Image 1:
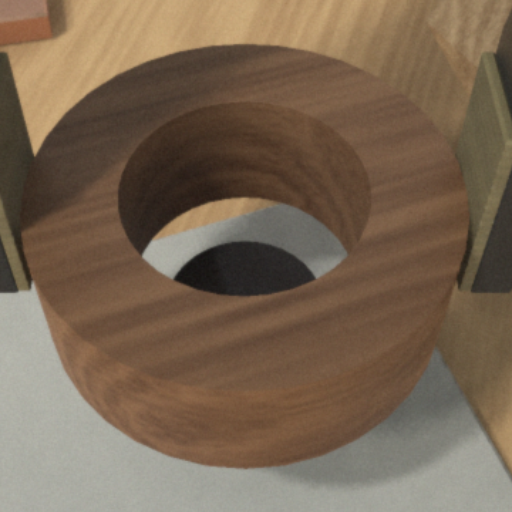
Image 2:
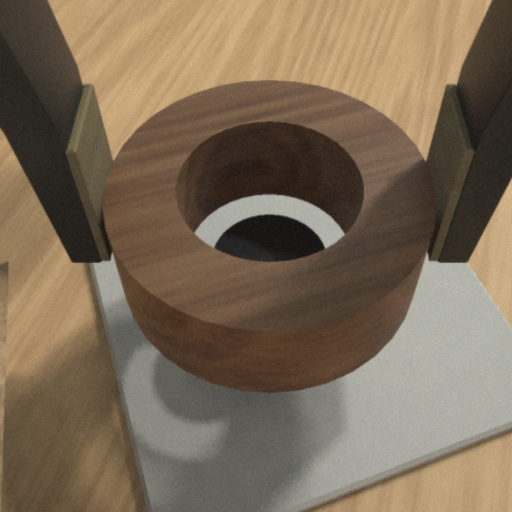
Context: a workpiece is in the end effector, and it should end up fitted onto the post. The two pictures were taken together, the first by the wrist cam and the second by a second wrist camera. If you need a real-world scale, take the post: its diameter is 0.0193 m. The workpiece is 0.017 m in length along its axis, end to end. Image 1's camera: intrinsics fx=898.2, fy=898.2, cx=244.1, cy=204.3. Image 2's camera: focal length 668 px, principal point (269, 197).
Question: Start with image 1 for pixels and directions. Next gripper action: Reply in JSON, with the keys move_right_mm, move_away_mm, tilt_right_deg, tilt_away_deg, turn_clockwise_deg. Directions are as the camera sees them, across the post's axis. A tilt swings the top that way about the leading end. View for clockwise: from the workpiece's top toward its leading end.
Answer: {"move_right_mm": -0.1, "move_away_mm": -1.3, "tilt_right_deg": 0, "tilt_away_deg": 0, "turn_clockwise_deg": 0}
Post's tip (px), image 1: (244, 304)
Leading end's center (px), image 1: (245, 283)
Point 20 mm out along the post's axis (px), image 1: (244, 197)
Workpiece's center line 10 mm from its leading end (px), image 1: (244, 232)
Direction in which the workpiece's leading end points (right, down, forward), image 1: [0.01, 0.63, 0.77]
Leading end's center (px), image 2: (269, 256)
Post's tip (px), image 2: (269, 259)
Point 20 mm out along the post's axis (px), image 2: (269, 178)
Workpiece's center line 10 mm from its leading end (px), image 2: (269, 217)
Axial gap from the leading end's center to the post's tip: 2.6 mm
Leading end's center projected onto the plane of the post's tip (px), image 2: (269, 265)
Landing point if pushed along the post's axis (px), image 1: (245, 295)
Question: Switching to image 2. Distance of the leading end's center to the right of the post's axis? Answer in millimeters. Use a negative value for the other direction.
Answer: 0.0
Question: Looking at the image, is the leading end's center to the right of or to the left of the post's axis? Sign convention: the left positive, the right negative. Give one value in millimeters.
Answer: 0.0
